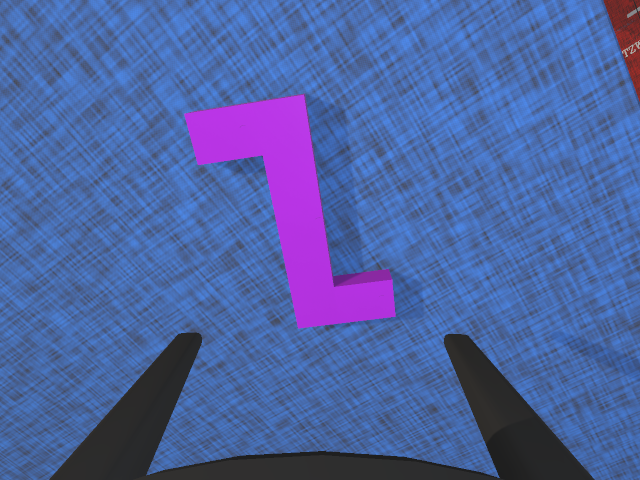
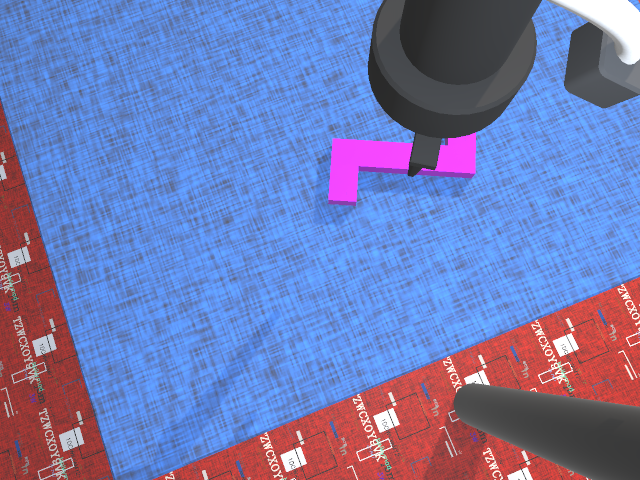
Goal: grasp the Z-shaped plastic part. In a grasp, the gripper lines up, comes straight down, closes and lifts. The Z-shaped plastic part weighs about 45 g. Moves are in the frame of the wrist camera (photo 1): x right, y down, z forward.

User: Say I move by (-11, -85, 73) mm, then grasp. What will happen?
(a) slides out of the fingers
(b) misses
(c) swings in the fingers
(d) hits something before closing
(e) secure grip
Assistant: d
